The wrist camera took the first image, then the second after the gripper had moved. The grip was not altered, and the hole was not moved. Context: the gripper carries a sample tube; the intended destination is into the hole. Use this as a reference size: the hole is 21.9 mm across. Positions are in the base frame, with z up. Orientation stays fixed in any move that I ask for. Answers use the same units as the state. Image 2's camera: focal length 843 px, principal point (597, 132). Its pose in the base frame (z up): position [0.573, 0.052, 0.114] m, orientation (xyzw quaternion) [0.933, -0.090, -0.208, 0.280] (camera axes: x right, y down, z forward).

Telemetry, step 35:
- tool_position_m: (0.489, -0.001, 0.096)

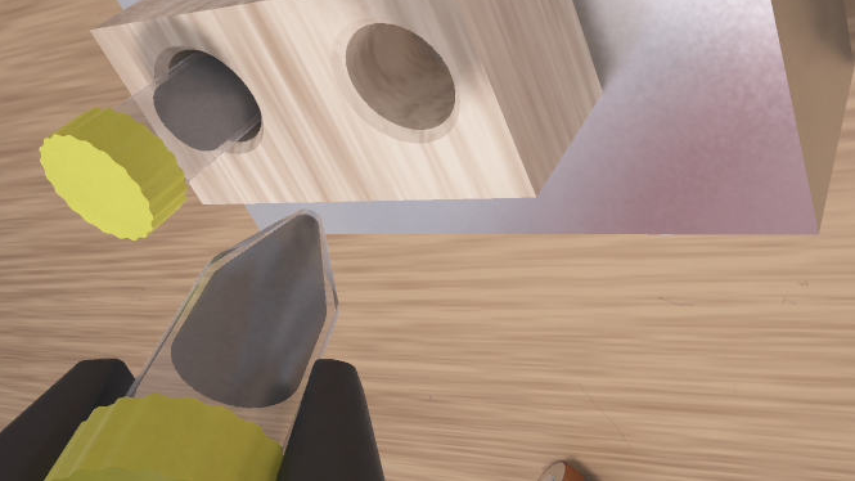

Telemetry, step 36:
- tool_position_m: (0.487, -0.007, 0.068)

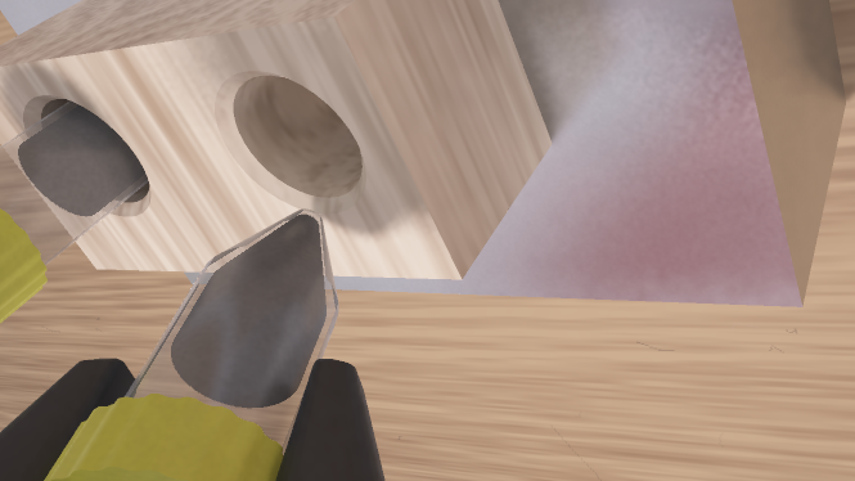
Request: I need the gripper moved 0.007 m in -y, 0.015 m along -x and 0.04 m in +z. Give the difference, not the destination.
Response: (-0.015, -0.007, 0.040)
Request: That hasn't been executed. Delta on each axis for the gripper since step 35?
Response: (-0.002, -0.006, -0.028)
